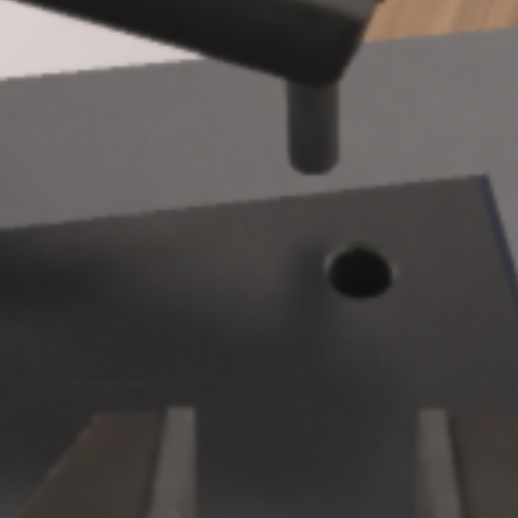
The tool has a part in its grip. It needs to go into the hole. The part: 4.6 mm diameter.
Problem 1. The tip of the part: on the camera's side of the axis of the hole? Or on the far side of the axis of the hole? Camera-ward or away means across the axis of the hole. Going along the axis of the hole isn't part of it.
far side
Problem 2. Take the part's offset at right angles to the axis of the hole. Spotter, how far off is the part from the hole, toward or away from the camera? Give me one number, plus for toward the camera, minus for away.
-6.9 mm
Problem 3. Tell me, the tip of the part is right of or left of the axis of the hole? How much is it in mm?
4.6 mm left
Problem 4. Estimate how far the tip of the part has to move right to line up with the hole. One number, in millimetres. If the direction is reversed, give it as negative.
4.6
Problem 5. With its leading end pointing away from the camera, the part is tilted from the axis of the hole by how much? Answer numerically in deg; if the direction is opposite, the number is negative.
4
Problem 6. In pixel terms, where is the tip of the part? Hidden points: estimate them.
[313, 159]
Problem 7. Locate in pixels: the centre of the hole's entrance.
[360, 270]
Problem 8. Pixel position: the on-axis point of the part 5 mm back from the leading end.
[313, 123]
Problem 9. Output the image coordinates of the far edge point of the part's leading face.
[314, 143]
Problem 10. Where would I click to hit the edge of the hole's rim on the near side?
[359, 295]
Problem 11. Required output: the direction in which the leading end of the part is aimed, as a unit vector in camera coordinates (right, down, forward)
[-0.01, 0.59, 0.81]
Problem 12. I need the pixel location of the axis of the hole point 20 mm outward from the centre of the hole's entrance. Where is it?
[370, 116]
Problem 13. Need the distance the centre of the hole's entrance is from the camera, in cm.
17.7 cm
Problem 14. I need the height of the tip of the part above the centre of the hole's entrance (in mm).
6.7
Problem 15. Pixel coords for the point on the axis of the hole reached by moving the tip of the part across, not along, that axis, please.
[363, 221]
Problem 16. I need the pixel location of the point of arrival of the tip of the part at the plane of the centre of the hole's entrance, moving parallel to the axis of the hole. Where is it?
[312, 208]
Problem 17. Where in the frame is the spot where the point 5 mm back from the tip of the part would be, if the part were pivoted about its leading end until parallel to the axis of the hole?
[315, 120]
